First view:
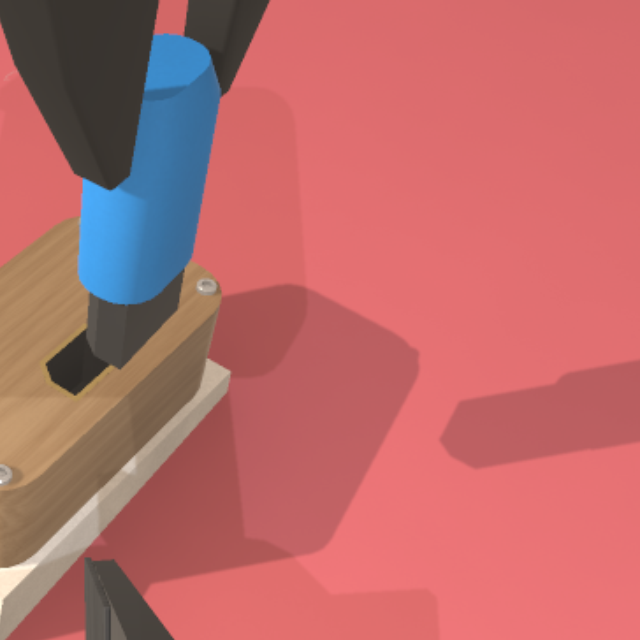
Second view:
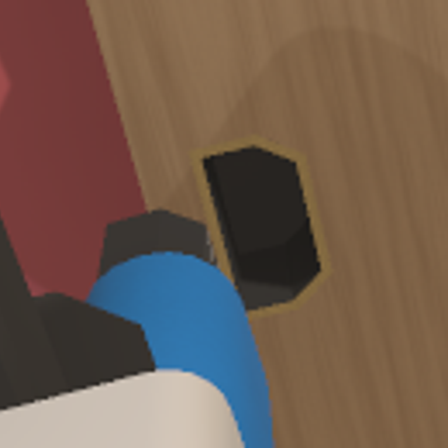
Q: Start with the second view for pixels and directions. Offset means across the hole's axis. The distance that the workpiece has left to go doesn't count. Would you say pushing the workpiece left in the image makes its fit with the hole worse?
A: Yes

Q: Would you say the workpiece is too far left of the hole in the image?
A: Yes

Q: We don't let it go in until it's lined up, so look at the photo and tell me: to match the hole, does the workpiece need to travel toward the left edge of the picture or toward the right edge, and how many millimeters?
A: Toward the right edge, 10 mm

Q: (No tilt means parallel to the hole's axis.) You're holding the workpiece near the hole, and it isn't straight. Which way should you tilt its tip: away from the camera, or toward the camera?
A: toward

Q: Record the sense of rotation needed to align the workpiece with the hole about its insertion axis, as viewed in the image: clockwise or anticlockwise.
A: clockwise
